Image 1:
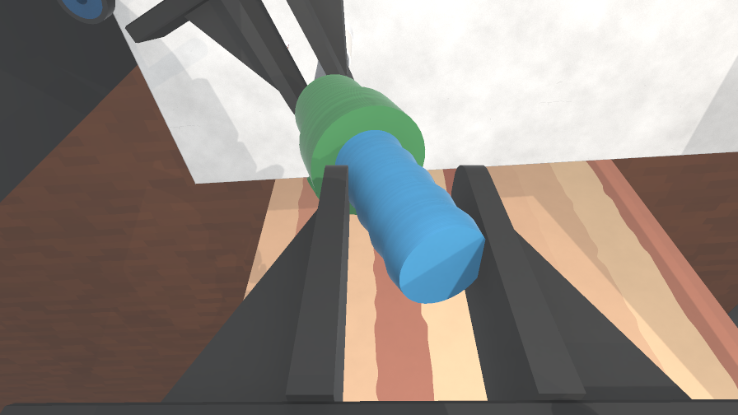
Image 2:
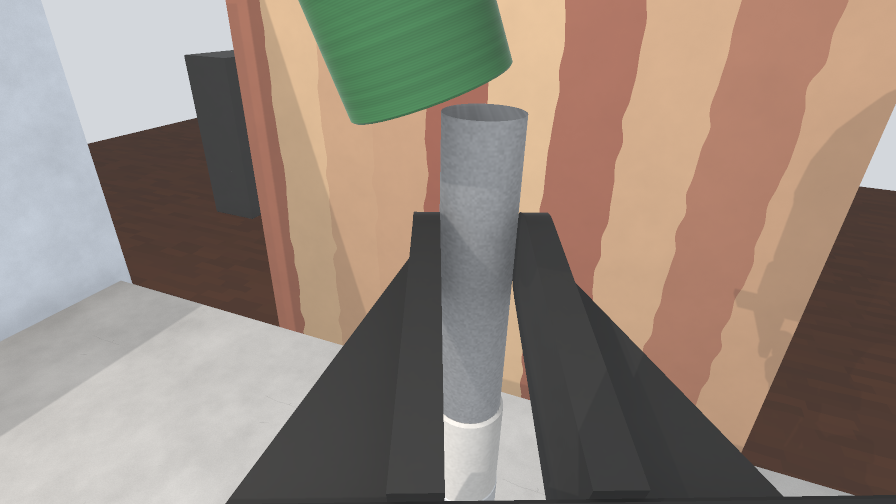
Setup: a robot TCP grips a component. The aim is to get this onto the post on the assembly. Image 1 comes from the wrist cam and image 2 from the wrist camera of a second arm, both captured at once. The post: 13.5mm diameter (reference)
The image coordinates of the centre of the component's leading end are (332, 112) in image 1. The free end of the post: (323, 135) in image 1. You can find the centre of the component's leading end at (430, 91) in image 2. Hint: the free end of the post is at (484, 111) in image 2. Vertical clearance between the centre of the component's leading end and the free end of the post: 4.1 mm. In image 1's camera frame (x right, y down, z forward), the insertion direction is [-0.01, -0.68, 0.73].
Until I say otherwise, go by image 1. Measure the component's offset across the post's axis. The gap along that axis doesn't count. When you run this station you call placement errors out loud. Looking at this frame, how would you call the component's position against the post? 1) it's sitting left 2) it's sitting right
2

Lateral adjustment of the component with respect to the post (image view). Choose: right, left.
Left

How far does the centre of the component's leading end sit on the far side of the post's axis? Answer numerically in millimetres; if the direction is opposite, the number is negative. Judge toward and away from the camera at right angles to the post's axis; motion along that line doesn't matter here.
-11

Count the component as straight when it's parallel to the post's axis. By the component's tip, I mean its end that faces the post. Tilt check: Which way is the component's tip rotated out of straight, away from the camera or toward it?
The tip is rotated 12° away from the camera.
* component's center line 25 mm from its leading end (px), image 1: (356, 146)
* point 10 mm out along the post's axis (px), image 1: (321, 152)
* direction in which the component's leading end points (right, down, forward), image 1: [-0.32, -0.53, 0.79]
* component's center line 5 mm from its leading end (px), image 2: (417, 54)
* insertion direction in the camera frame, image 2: [-0.02, 0.89, 0.46]
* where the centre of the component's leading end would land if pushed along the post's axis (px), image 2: (430, 121)
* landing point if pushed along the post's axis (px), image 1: (333, 106)

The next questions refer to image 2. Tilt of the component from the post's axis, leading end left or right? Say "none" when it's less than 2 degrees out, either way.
right
